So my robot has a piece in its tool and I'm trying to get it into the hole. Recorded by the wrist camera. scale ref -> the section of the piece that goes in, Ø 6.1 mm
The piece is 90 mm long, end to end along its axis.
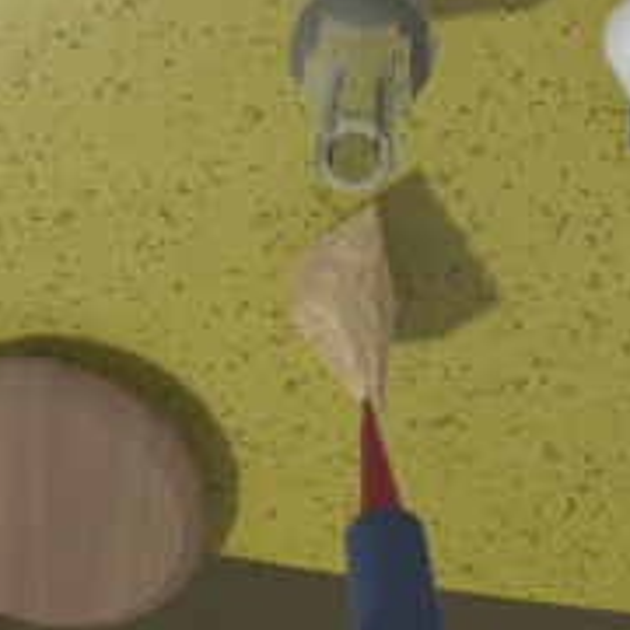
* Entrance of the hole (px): (354, 157)
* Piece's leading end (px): (366, 400)
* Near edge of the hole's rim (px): (355, 131)
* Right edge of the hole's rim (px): (382, 158)
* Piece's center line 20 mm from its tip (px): (376, 479)
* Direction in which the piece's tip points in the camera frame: [-0.12, -0.37, 0.92]
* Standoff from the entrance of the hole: 35 mm
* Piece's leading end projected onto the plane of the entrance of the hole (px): (369, 279)
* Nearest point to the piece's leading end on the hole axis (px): (348, 264)

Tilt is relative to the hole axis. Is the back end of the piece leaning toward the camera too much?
Yes

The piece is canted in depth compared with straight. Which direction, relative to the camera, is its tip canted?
Away from the camera

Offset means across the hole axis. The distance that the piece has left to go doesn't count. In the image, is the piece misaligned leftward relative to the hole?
No

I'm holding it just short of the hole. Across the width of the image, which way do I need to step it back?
To the left.

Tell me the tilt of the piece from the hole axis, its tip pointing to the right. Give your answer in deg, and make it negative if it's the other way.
-4.4

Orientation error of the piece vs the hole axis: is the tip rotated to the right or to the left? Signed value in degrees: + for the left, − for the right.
4.4

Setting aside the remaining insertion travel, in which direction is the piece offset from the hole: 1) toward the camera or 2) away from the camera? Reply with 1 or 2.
2

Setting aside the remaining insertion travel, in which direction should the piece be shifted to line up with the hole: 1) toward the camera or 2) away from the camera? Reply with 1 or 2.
1
